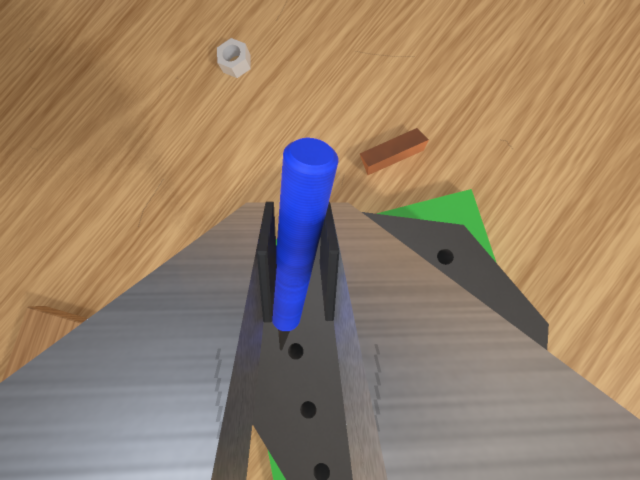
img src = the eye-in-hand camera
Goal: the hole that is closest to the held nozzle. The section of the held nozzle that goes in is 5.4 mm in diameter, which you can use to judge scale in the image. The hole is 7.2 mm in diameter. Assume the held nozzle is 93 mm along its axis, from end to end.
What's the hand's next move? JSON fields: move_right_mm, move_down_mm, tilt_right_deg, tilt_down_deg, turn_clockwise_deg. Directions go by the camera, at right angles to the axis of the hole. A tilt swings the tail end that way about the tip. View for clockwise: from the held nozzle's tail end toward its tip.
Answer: {"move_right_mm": 1.7, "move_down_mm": 4.7, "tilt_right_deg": -14, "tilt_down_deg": 28, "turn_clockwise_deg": 0}
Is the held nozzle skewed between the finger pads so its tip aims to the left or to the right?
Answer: Left
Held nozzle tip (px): x=281, y=349
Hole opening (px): x=295, y=351
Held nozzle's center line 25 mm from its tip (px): x=285, y=323
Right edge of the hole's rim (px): x=303, y=351
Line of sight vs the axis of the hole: 15°
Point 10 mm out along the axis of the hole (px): x=291, y=355
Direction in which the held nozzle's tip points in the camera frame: [-0.15, 0.60, 0.78]
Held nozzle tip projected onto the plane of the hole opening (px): x=292, y=340
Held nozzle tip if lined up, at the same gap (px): x=285, y=361
